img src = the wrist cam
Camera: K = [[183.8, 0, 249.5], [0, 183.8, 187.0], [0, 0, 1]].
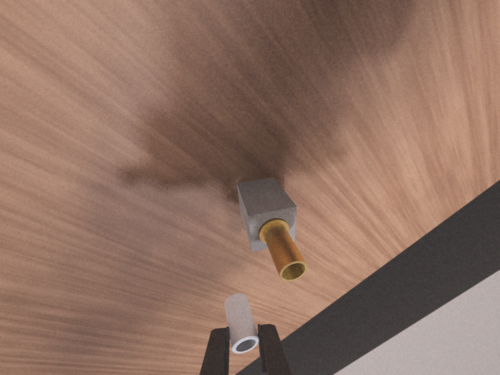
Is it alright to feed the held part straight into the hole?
Not yet. Tilt the held part's tail end 4.0 degrees to the left, pivoting on its tip. Shift the held part 27.2 mm to the right and 3.6 mm toward the viewer. Then push it straight in.

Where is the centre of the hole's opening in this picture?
(293, 271)

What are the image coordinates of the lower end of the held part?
(236, 301)

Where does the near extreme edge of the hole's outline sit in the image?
(292, 264)

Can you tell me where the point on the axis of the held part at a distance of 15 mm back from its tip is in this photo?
(245, 342)

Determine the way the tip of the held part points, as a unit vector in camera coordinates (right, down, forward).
[-0.28, -0.44, 0.85]

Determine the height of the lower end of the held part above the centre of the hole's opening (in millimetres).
1.4 mm

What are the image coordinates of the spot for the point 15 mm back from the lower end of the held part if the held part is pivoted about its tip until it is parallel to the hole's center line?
(242, 343)

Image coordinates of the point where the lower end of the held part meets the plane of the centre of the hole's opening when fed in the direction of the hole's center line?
(235, 297)

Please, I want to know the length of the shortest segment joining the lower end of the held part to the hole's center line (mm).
27.4 mm
